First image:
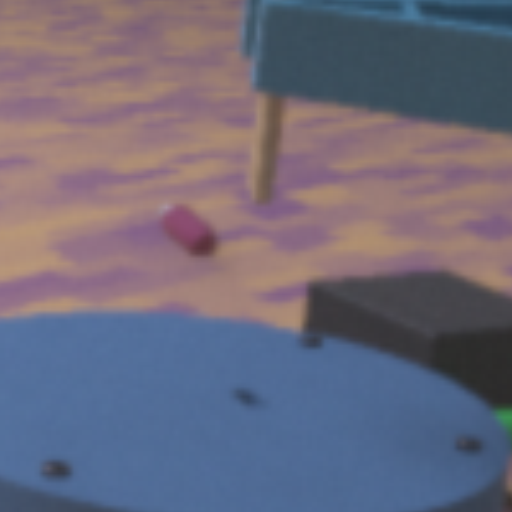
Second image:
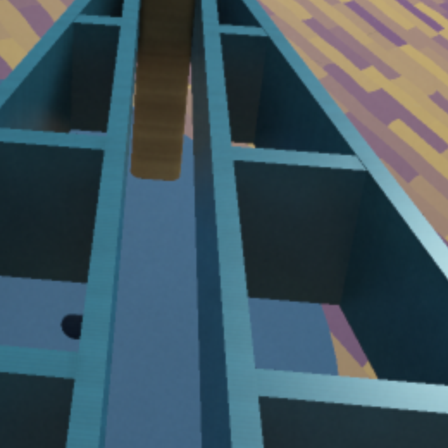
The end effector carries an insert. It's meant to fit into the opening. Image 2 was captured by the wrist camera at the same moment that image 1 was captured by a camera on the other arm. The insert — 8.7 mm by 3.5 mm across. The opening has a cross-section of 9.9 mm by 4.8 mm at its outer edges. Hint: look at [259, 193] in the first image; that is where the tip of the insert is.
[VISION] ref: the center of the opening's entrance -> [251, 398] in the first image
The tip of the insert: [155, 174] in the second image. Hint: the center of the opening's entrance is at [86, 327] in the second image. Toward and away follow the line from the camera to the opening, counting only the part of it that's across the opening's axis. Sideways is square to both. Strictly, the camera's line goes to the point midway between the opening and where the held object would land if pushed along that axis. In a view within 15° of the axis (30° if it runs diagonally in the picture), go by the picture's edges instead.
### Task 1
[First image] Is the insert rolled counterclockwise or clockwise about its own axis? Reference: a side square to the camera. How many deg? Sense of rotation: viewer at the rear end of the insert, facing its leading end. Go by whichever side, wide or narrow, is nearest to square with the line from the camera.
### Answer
Unclear from this view: probably between 16.0° clockwise and 32.0° counterclockwise. A closer look or another angle would help.
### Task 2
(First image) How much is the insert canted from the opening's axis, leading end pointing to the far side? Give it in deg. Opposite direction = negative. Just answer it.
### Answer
18.1
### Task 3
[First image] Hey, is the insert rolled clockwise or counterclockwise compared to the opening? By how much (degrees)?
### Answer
clockwise, 14.9°
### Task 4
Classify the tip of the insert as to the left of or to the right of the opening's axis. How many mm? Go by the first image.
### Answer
left, 2.9 mm
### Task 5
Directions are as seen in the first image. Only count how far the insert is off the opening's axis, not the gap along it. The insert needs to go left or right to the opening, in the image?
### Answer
Right
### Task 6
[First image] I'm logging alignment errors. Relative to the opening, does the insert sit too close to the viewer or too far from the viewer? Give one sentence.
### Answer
It sits too close to the viewer.
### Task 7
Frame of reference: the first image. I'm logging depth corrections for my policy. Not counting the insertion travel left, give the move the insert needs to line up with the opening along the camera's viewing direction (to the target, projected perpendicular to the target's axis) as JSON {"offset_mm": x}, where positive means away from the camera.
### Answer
{"offset_mm": 1.5}
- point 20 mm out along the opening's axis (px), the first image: [264, 293]
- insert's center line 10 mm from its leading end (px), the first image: [265, 144]
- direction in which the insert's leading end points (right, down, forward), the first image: [-0.11, 0.80, 0.59]
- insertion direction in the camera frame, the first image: [-0.11, 0.94, 0.32]
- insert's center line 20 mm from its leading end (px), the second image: [162, 77]
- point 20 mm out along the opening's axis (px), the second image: [121, 259]
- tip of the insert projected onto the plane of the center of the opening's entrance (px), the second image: [84, 311]
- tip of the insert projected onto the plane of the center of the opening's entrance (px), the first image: [235, 399]
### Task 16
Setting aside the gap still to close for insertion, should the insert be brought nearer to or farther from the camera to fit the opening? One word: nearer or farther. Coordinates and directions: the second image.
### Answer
nearer
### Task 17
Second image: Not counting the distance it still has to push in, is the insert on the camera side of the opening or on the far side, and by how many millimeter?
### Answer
On the far side, 2.8 mm.
